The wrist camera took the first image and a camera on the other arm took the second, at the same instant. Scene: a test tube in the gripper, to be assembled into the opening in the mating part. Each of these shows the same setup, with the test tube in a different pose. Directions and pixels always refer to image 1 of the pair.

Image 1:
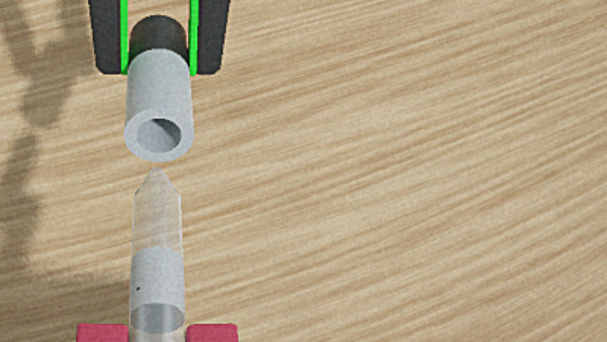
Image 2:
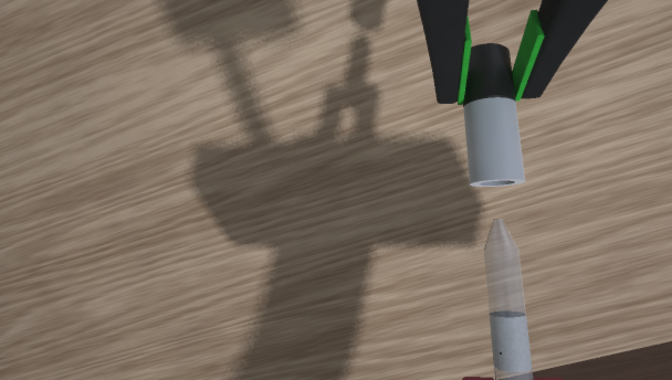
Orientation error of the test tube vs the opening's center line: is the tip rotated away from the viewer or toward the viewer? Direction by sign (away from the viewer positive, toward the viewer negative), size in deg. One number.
0

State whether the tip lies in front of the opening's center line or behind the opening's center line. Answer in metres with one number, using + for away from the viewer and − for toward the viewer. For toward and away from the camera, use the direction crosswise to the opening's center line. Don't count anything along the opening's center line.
0.002

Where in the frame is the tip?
(156, 171)

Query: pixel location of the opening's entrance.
(159, 135)

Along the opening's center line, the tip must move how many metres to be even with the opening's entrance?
0.011 m

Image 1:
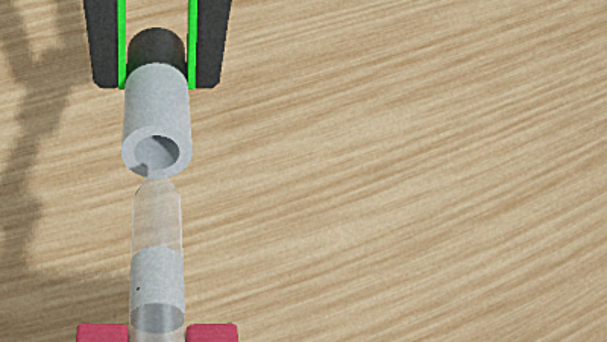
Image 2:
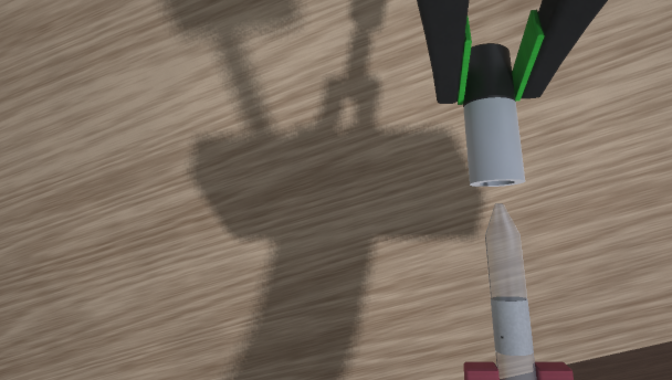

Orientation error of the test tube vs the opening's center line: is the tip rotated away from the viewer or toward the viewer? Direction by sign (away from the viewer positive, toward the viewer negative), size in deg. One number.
0

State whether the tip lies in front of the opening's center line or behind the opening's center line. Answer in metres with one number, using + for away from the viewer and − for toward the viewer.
0.000

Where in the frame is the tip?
(156, 171)

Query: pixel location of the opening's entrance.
(156, 152)

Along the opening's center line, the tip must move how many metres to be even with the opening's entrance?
0.006 m

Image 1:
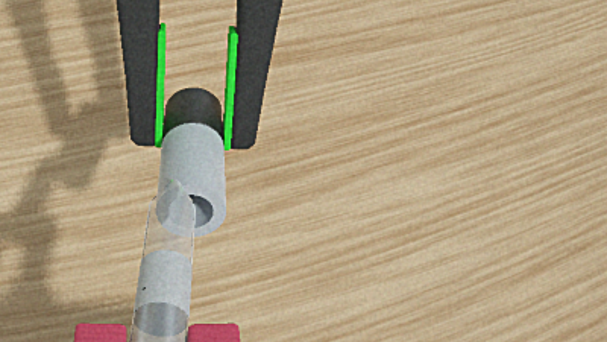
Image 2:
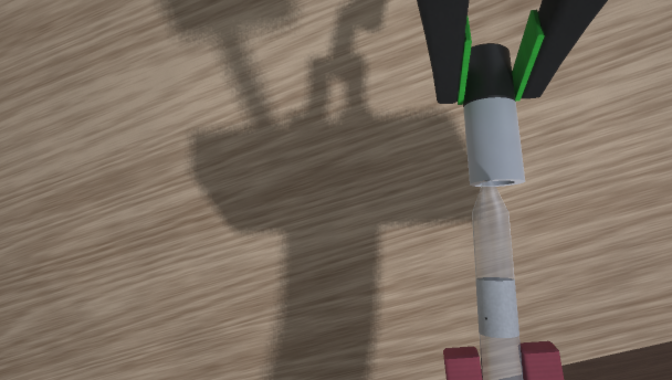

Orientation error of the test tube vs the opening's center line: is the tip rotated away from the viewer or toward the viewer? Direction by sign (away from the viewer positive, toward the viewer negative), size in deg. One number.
0

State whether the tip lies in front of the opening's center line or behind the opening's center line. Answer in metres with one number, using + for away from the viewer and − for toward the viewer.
-0.009

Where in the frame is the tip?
(174, 183)

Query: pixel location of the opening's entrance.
(190, 211)

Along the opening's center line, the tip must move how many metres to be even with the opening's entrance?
0.000 m
